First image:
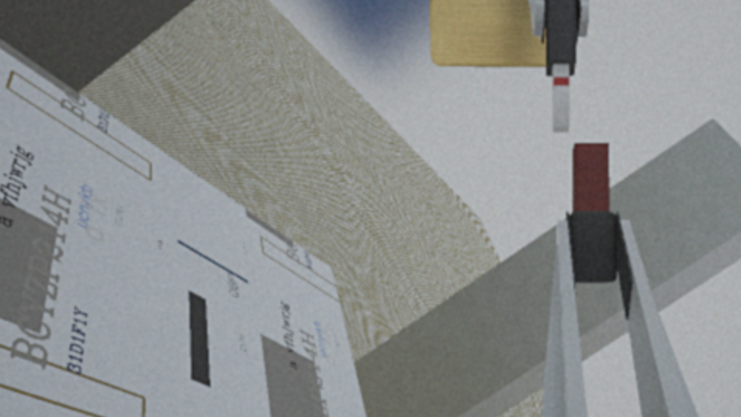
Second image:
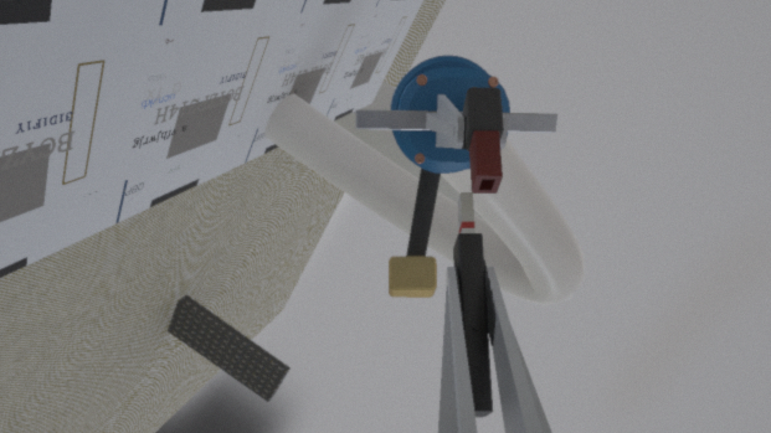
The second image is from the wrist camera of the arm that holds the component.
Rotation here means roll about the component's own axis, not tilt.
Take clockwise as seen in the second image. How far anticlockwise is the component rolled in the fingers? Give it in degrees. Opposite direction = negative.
-4.5
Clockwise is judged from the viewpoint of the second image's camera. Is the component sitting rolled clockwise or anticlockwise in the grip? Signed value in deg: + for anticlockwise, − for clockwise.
-4.5
